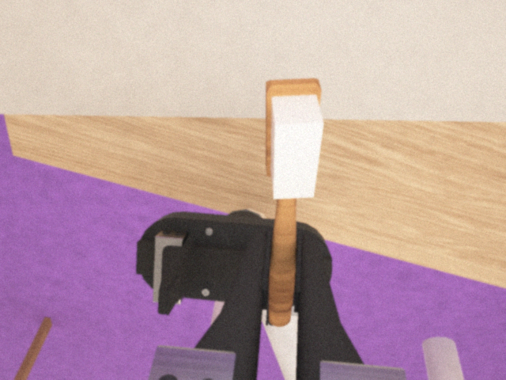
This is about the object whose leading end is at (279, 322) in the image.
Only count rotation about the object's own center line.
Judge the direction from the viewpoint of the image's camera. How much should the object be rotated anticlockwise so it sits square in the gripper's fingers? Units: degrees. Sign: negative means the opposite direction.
-8.1
